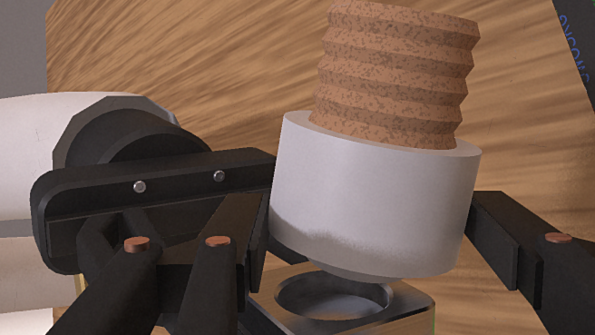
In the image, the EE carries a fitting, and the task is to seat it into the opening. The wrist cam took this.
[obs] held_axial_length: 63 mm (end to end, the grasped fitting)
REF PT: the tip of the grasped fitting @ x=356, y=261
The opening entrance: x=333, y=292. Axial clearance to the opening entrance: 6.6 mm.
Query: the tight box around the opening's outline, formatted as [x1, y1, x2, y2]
[277, 271, 389, 318]
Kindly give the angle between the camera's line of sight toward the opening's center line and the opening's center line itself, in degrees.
66°
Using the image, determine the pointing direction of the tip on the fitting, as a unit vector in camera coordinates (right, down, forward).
[-0.17, 0.97, 0.19]
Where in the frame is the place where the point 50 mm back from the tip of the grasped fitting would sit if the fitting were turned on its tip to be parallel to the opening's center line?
x=356, y=63
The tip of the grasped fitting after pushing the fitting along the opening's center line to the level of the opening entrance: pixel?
x=356, y=285
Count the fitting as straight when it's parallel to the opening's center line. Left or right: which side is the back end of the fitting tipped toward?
Right
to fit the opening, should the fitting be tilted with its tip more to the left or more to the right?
right
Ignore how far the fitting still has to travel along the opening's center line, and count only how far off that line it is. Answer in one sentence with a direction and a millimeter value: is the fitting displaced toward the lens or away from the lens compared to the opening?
It is displaced 5 mm away from the lens.
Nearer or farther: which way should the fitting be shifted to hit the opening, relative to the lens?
Nearer
